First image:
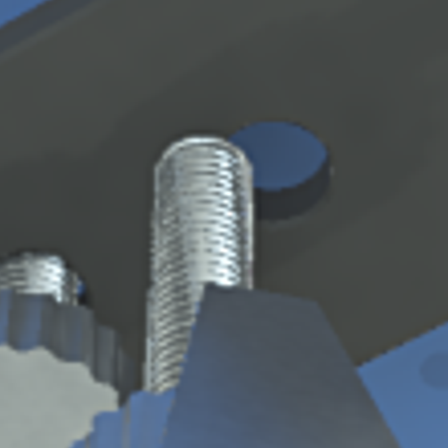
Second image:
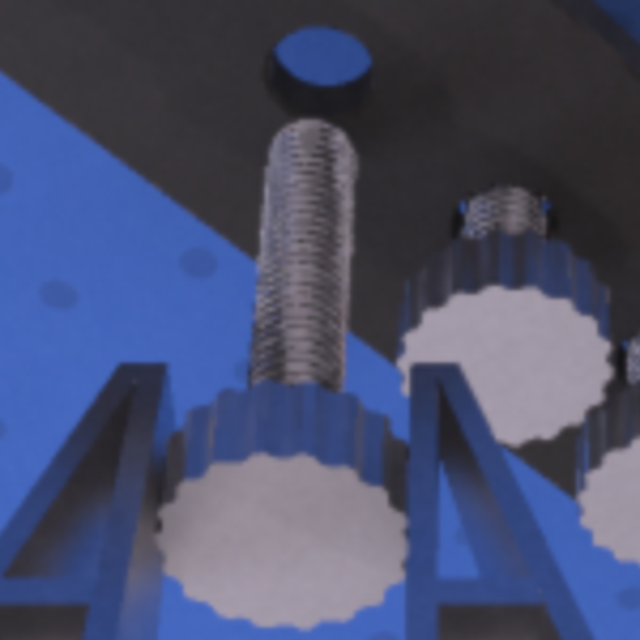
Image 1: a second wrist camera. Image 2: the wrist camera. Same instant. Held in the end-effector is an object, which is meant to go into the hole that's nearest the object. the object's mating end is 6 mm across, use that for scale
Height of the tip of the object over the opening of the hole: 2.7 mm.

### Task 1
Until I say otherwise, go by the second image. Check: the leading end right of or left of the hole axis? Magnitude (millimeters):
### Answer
0.0 mm
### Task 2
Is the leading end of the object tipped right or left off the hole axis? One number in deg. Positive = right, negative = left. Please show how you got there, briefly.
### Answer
Leading end at (312, 153)
30 mm back along its center line: (289, 465)
If it were straight, that would be at (280, 466)
The difference has a component of 9.0 px right
At about 17.39 px/mm, that's 9.0 / 17.39 = 0.5 mm
Its back end leans asin(0.5 / 30) = 1° that way, so its leading end points left
Answer: -1
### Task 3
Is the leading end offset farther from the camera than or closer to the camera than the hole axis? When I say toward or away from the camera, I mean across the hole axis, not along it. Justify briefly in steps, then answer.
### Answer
The second image: leading end at (312, 153), hole at (321, 76)
The first image: leading end at (203, 175), hole at (272, 175)
Let g be the gap along the axis, d the offset away from the second image's camera, and s the offset to the right in the second image
s ≈ 0.0 mm
In the second image it looks 5.2 mm out along the axis: 0.57 g + 0.82 d = 5.2
In the first image it looks 0.0 mm out along the axis: 0.52 g - 0.32 d + 0.79 s = 0.0
Solving: g = 2.7 mm, d = 4.4 mm
Answer: farther
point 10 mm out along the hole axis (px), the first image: (274, 264)
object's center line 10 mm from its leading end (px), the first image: (201, 269)
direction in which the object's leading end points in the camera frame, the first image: [0.00, -0.56, 0.83]
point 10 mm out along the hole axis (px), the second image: (311, 166)
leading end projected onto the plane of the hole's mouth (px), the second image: (315, 130)
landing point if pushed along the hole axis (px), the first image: (204, 152)
